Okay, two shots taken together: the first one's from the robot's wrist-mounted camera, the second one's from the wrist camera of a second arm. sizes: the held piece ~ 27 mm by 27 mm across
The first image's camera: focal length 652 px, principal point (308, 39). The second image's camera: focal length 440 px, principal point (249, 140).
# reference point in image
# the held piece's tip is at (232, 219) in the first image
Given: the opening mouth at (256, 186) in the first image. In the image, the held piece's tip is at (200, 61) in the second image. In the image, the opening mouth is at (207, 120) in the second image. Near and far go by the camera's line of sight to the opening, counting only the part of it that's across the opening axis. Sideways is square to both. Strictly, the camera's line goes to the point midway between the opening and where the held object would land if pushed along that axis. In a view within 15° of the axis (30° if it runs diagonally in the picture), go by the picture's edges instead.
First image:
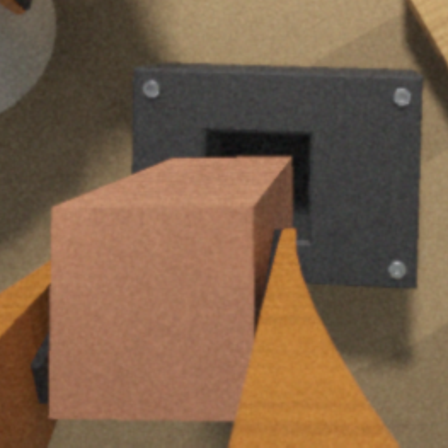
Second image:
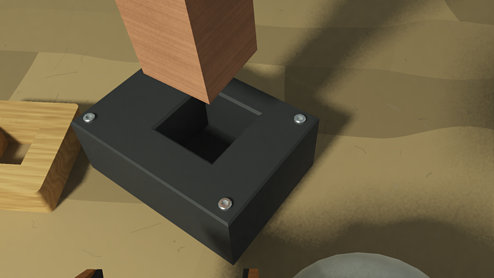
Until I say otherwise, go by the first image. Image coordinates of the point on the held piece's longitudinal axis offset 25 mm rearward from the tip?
(208, 246)
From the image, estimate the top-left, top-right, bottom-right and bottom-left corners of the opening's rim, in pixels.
(204, 131), (310, 135), (307, 241), (202, 236)
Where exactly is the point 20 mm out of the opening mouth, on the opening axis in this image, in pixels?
(244, 206)
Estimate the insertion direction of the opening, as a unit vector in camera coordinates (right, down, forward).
[0.06, -0.02, 1.00]
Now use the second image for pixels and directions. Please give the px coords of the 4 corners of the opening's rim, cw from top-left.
(154, 127), (202, 85), (258, 113), (212, 162)
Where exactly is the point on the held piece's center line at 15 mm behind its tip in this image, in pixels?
(192, 25)
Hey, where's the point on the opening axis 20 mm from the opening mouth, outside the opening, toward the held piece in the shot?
(201, 81)
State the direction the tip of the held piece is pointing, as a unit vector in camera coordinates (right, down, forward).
[0.08, 0.58, 0.81]
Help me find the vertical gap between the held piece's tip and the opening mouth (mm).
29.7 mm
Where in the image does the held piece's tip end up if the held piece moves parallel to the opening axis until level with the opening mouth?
(209, 121)
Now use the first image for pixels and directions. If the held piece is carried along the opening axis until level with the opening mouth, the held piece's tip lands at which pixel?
(251, 186)
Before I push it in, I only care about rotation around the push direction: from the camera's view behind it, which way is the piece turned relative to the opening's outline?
Counterclockwise
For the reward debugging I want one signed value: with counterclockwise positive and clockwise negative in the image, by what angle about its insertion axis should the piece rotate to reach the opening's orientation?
-3°
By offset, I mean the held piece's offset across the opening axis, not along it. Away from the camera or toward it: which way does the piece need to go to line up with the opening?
toward
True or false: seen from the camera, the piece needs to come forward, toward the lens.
True
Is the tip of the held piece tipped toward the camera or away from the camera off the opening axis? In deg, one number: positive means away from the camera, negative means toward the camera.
5
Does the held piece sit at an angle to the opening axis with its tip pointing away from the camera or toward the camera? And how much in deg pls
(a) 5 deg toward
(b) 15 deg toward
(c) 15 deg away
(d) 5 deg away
d
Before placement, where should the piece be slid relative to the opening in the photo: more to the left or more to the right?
It should be slid more to the right.
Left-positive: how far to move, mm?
-1.0 mm
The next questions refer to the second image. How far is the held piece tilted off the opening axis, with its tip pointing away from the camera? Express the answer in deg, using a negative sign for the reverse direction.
4
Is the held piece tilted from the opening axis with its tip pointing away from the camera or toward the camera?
away
